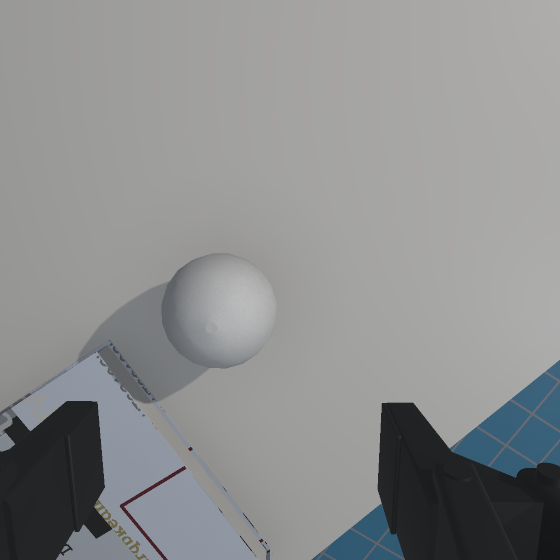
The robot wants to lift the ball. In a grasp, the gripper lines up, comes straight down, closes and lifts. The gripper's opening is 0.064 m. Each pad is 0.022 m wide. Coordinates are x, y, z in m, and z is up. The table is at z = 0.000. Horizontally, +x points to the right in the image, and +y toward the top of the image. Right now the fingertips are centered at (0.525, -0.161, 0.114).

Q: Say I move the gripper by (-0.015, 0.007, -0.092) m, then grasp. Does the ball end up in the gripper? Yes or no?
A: Yes

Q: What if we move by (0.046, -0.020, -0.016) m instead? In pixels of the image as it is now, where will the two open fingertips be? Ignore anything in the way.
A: (298, 479) and (534, 480)

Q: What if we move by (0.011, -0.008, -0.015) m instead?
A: (167, 439) and (408, 440)

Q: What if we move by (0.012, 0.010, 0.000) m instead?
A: (149, 404) and (433, 406)
